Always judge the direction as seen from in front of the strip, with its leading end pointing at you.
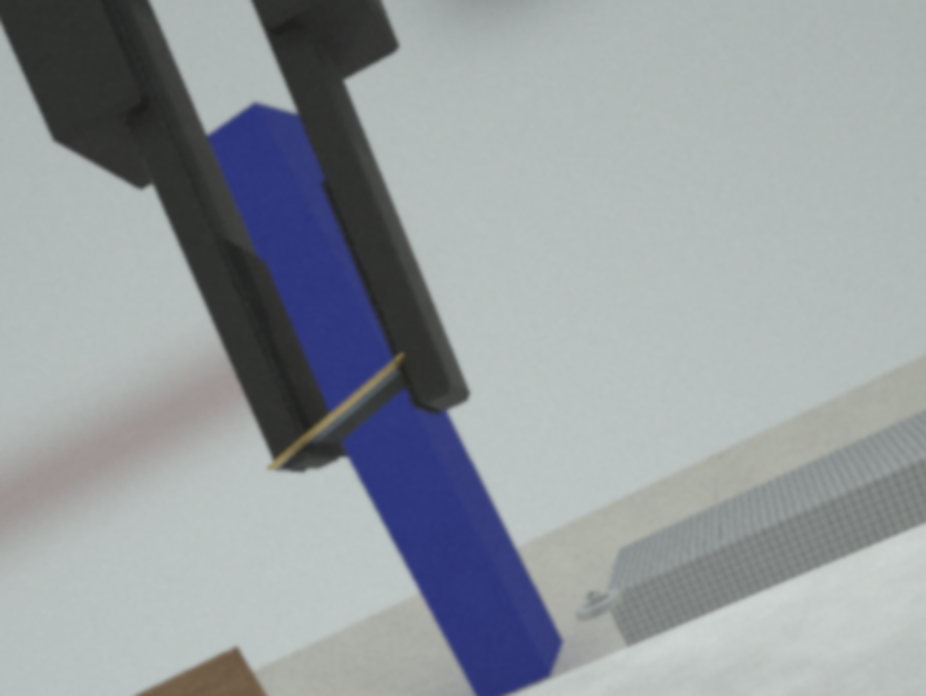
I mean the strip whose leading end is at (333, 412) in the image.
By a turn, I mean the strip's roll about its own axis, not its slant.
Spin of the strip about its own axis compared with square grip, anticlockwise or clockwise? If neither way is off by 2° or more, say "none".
Anticlockwise
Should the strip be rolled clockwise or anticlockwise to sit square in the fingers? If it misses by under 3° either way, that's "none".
Clockwise
